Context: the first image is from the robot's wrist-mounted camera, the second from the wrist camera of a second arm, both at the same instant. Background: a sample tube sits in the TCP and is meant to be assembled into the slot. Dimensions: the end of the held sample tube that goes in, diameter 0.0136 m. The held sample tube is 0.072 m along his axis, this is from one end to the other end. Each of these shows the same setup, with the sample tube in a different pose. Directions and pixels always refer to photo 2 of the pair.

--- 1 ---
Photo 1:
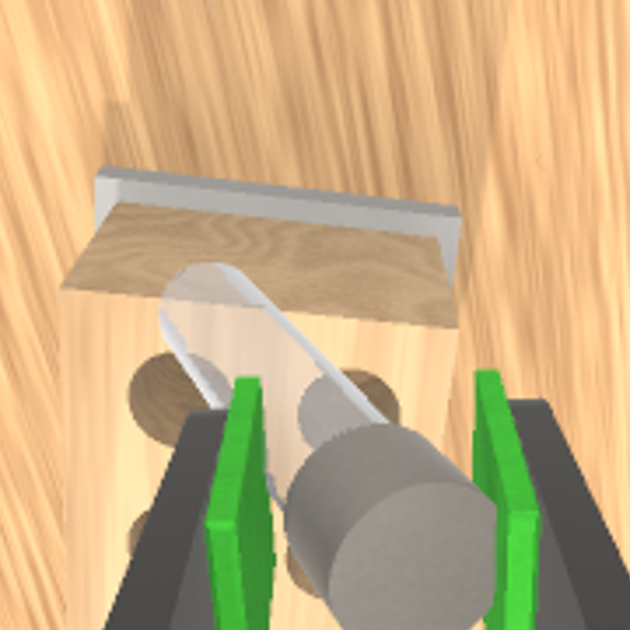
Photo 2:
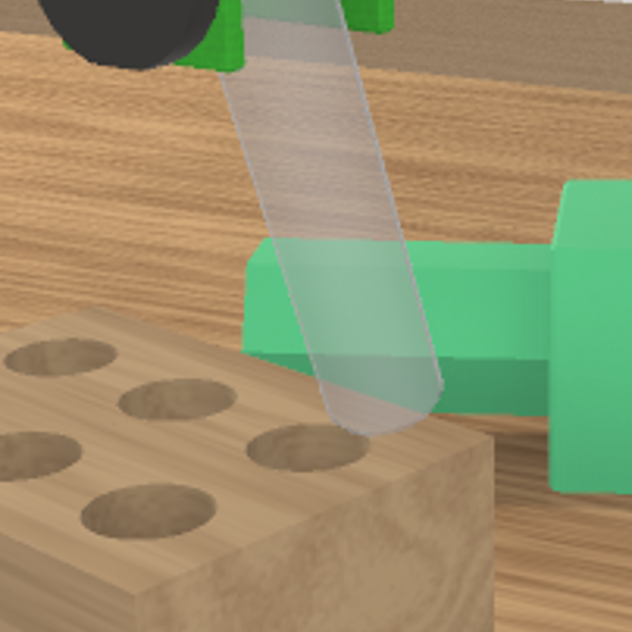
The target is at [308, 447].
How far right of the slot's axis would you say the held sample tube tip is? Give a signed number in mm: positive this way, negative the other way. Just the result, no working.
9
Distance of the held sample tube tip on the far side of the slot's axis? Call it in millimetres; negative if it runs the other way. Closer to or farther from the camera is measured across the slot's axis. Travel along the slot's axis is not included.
-16
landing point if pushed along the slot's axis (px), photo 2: [389, 498]
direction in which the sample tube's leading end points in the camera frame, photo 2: [0.17, 0.77, 0.62]

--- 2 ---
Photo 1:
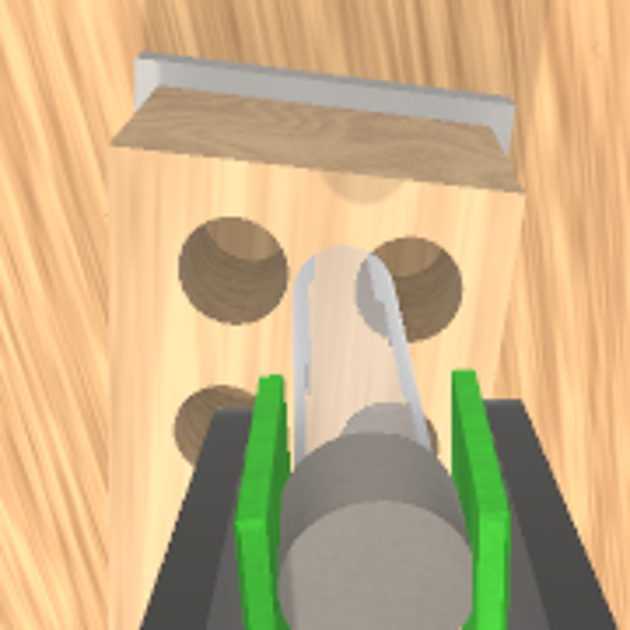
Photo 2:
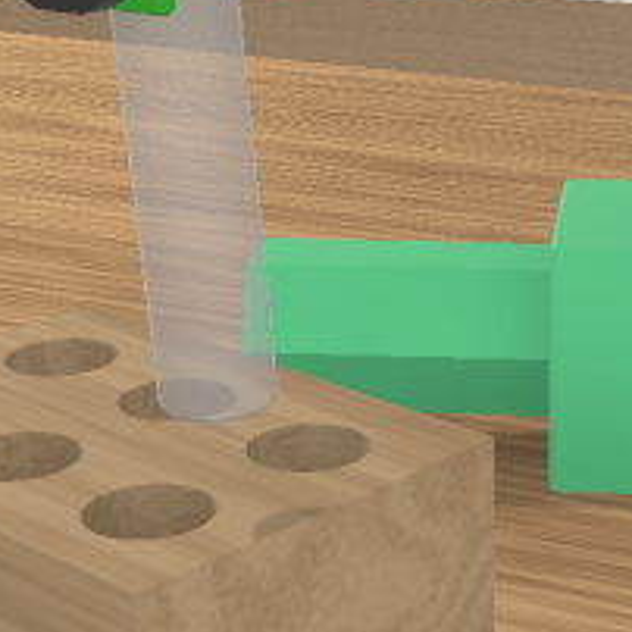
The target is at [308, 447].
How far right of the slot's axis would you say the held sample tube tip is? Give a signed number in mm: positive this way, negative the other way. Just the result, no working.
-10
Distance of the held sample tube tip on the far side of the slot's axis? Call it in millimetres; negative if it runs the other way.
-12
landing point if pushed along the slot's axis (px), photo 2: [225, 490]
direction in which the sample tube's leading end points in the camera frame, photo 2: [0.03, 0.92, 0.39]
